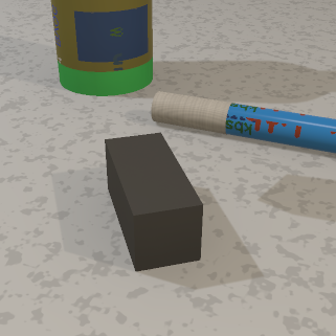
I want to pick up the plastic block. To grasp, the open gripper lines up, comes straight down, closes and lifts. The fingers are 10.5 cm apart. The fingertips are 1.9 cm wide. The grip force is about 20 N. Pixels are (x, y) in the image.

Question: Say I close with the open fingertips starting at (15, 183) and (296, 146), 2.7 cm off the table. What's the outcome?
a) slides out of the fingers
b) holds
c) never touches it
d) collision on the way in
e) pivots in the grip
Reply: c
